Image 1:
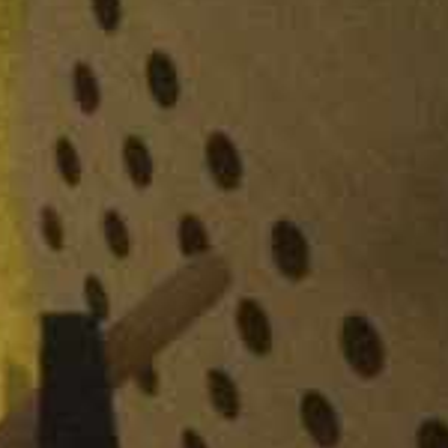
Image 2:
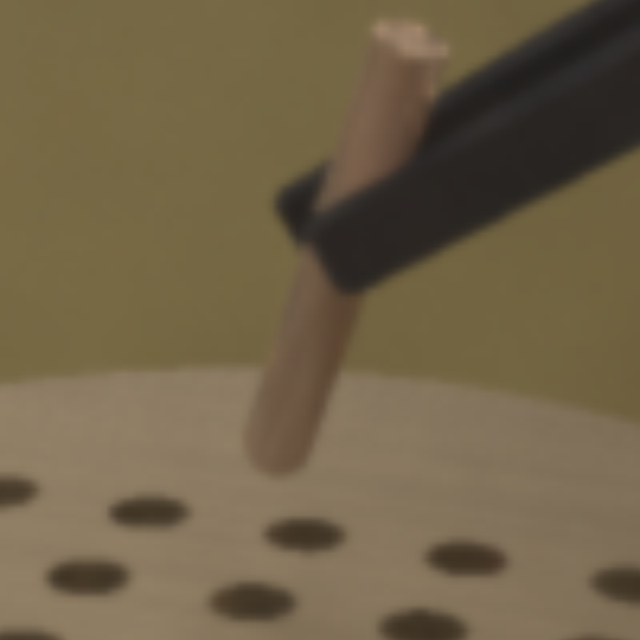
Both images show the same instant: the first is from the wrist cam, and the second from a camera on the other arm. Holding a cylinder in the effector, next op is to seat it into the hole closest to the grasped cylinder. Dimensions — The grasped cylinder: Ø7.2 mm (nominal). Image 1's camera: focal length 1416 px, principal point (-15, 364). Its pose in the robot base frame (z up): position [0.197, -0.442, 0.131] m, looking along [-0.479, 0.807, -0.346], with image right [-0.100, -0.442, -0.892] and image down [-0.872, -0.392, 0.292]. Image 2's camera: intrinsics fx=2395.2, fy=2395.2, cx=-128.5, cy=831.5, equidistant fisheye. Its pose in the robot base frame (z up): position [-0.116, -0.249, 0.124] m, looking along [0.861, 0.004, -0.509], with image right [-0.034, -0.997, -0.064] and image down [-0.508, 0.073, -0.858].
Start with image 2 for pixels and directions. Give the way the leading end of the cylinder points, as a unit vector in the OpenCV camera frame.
[-0.16, 0.68, 0.72]
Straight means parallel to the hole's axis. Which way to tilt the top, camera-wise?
Away from the camera.
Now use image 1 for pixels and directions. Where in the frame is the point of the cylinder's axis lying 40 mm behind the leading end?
(19, 441)
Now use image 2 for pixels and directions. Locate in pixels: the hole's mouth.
(305, 534)
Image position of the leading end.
(268, 468)
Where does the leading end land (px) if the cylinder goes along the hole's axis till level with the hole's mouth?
(268, 541)
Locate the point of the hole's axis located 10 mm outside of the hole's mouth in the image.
(306, 447)
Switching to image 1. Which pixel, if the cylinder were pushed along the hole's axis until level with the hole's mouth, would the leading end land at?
(271, 247)
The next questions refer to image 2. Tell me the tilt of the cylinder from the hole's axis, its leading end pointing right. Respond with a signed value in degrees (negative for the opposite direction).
-15.2
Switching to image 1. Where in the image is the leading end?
(221, 263)
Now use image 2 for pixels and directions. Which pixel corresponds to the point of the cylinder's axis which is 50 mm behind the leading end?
(407, 52)
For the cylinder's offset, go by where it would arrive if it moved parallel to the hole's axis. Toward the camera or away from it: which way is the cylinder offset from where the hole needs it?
Toward
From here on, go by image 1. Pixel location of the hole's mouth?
(289, 250)
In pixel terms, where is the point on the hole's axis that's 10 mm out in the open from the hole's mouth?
(229, 269)
